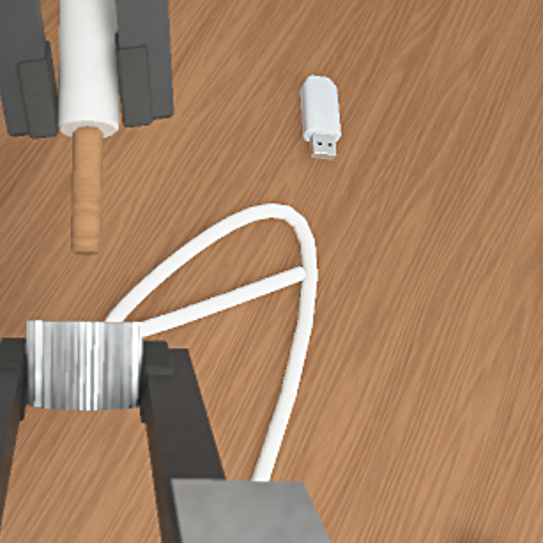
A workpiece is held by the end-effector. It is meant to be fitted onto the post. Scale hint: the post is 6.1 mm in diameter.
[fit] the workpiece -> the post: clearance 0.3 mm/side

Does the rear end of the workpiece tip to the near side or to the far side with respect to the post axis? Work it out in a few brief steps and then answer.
If it were straight, the workpiece would be seen about 84° from end-on
It's seen about 90° from end-on
Its rear end leans 90 - 84 = 6° to the far side, so its leading end points to the near side
=> Far side
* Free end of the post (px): (85, 253)
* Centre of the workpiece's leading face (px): (84, 321)
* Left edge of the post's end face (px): (73, 252)
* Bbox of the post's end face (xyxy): [73, 250, 97, 255]
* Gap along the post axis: 13.7 mm
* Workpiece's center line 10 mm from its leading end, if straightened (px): (83, 371)
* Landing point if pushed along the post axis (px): (85, 254)
